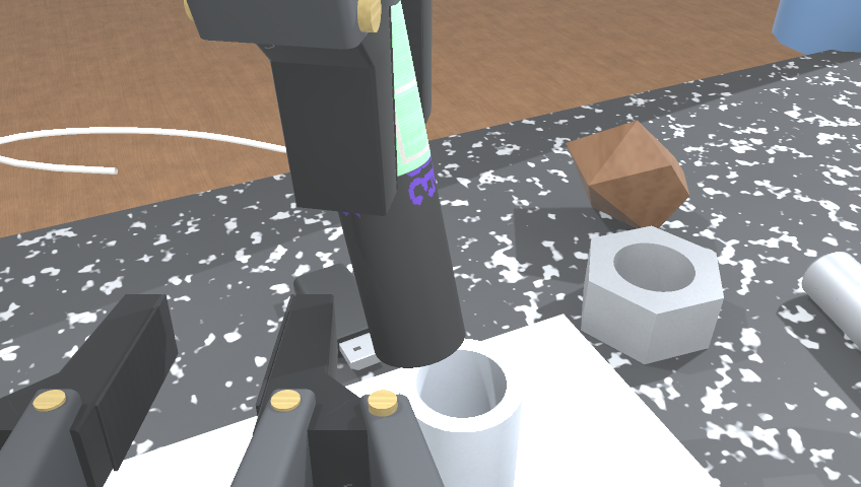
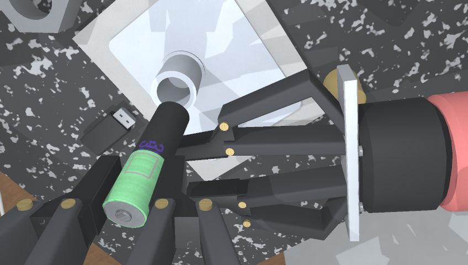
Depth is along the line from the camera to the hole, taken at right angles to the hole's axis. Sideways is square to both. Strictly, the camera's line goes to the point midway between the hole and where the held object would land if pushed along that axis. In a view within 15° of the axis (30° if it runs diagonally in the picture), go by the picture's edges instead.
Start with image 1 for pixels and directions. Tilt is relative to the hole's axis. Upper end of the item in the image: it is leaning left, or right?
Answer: left
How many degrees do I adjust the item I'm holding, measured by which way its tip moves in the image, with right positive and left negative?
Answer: -10°
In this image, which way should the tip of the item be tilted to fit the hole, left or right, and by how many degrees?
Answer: Left, 10 degrees
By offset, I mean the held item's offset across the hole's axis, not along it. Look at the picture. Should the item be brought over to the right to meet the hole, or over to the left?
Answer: right
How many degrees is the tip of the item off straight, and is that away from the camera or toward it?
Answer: 11°, toward the camera
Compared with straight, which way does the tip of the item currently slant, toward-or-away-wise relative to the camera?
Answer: Toward the camera
